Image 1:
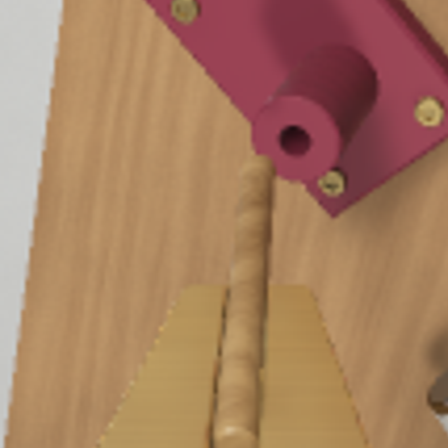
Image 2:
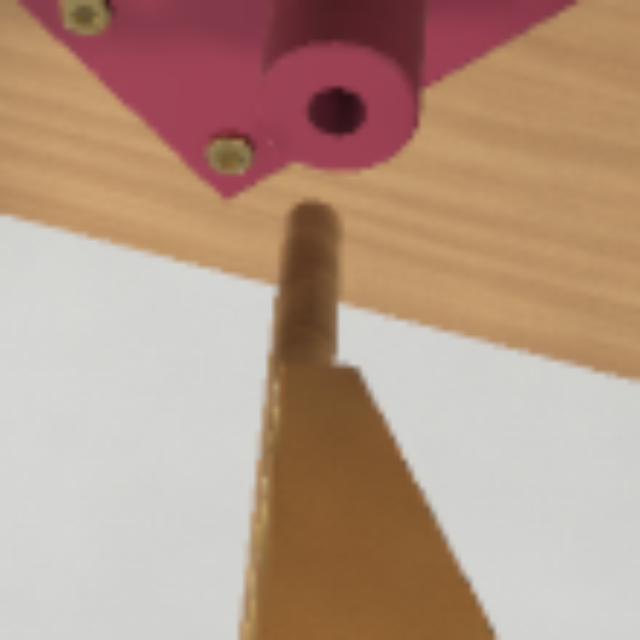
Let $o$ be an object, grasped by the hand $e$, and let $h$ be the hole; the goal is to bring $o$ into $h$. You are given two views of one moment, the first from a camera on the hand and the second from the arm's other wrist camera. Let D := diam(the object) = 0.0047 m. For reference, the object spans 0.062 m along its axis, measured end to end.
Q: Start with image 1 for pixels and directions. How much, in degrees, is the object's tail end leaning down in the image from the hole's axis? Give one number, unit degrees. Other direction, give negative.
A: 1

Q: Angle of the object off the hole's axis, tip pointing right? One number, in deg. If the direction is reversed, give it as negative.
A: -16

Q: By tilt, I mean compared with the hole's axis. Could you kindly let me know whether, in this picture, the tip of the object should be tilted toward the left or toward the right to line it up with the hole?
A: The tip should be tilted toward the right.

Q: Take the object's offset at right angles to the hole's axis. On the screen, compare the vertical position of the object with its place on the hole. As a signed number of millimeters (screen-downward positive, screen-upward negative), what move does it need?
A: +1.0 mm

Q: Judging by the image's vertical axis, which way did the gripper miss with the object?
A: Up
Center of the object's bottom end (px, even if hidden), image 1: [258, 168]
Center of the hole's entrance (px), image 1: [294, 141]
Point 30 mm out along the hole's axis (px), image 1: [225, 234]
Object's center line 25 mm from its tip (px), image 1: [250, 259]
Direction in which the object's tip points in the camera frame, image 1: [0.01, -0.49, 0.87]
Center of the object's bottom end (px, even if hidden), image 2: [312, 225]
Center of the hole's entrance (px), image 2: [337, 112]
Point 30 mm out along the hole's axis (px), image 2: [307, 379]
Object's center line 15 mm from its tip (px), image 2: [305, 319]
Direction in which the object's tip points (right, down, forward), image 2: [0.07, -0.53, 0.85]
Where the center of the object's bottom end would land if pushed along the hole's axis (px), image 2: [324, 124]
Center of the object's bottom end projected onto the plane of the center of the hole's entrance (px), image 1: [285, 134]

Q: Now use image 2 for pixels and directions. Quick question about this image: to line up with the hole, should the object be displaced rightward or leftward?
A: It should be displaced rightward.

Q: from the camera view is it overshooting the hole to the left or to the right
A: to the left
